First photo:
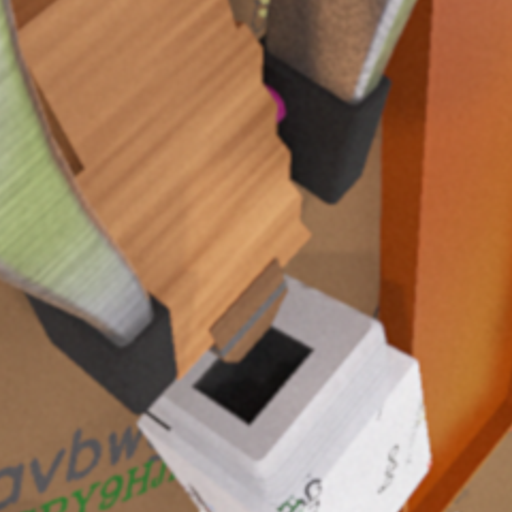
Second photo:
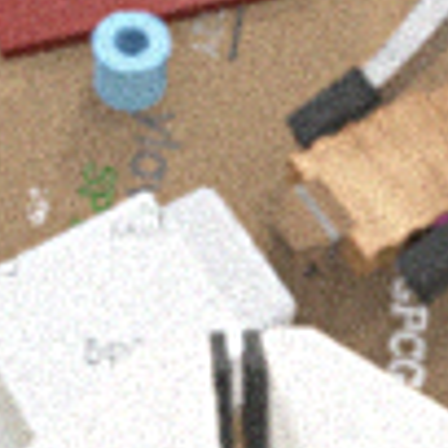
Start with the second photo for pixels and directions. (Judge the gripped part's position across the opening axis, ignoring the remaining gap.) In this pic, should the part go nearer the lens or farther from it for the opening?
Farther
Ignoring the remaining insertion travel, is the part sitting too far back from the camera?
No.
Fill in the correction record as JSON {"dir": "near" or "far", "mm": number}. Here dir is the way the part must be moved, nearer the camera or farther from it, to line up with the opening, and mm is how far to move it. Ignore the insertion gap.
{"dir": "far", "mm": 0.6}
